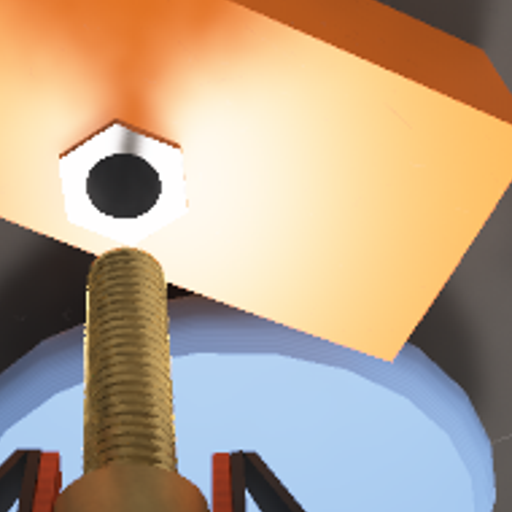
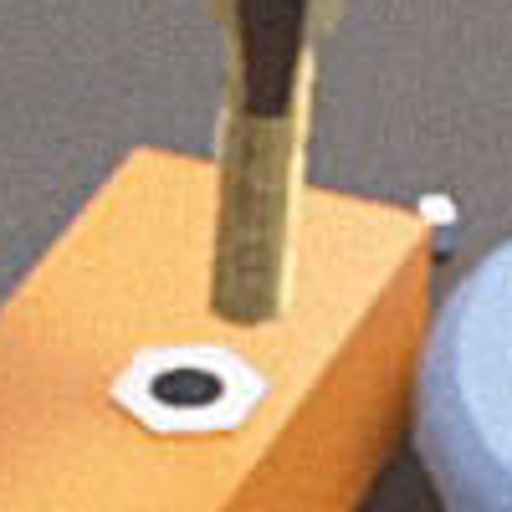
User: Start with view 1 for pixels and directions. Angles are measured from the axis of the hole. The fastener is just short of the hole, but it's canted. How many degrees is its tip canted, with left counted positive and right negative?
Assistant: +3°

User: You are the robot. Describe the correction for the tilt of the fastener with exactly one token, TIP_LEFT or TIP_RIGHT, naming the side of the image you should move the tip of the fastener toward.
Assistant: TIP_RIGHT

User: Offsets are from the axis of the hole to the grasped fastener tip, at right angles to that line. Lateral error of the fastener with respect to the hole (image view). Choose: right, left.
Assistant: Right

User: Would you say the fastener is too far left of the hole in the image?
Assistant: No

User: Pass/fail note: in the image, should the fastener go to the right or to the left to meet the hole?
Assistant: To the left

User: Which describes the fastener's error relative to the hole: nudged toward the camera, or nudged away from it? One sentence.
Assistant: It's nudged away from the camera.

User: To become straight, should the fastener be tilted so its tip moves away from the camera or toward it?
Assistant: It should be tilted so its tip moves away from the camera.

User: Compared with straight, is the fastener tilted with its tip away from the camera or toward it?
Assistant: It's tilted with its tip toward the camera.

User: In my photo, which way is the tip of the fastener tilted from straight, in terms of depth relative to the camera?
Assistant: Toward the camera
